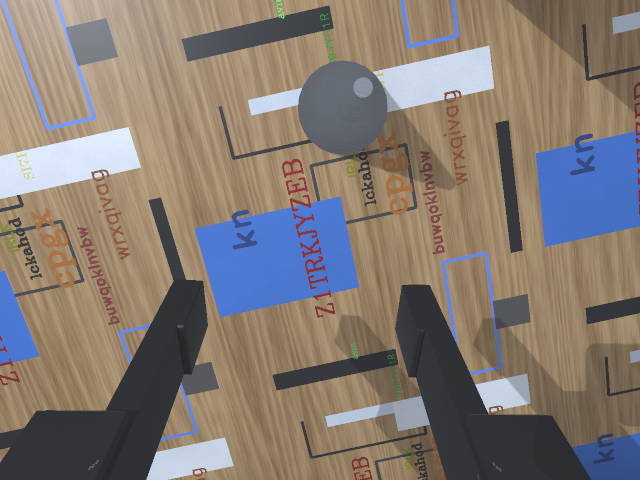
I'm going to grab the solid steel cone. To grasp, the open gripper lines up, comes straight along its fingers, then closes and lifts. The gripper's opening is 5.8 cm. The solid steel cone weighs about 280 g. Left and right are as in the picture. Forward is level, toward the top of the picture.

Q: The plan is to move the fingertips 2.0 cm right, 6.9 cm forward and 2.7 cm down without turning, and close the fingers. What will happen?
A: It's held firmly, and lifts cleanly.

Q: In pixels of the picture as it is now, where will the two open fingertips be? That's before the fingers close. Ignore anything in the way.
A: [274, 74] and [448, 81]
